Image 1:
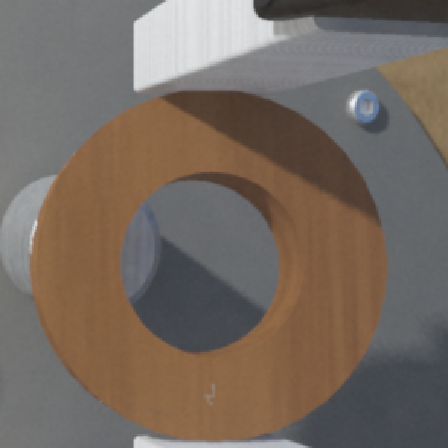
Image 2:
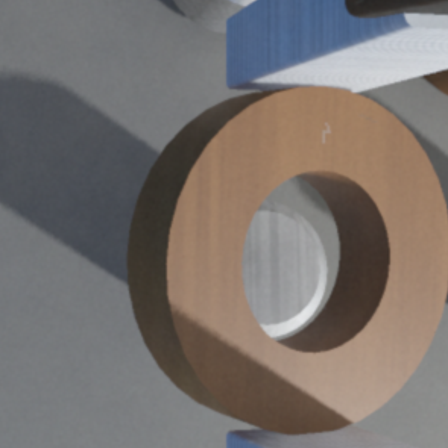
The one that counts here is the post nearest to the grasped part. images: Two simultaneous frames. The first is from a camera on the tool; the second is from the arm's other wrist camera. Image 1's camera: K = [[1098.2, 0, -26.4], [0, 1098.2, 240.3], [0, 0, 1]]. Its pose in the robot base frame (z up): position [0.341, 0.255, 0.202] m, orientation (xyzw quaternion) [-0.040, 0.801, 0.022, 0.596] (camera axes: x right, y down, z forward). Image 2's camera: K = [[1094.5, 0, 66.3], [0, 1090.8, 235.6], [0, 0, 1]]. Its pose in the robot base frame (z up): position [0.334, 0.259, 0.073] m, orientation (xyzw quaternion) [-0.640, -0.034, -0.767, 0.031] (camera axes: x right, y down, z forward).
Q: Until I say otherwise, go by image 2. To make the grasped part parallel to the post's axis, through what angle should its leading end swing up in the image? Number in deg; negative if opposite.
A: -11
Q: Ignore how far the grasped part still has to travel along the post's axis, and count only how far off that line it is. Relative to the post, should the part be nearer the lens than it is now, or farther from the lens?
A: Farther
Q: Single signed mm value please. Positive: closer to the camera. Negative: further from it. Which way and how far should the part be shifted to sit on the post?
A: -6.0
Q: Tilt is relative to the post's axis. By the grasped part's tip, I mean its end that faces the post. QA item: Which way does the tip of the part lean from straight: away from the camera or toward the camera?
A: The tip leans 14° toward the camera.
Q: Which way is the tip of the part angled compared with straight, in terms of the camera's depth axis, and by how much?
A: Toward the camera, 14°
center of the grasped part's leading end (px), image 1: (193, 266)
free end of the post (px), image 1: (101, 249)
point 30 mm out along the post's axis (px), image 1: (194, 272)
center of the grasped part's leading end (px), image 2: (270, 256)
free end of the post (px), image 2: (266, 267)
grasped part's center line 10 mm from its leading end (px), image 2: (315, 261)
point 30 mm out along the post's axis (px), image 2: (348, 253)
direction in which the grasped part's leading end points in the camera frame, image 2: [-0.43, -0.05, 0.90]
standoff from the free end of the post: 18.2 mm
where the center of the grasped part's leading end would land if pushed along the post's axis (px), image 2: (228, 264)
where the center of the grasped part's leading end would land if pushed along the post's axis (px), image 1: (138, 253)
